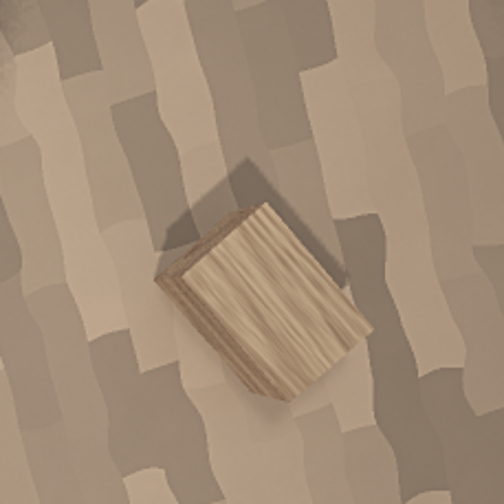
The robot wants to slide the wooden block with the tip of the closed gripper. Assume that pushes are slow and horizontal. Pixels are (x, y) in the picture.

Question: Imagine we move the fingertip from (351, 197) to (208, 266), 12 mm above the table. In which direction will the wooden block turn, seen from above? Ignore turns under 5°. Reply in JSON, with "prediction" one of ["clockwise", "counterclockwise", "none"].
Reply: {"prediction": "counterclockwise"}

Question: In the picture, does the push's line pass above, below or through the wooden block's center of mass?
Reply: Above it

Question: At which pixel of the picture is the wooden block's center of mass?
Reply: (258, 303)

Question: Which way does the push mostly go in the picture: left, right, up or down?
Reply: left
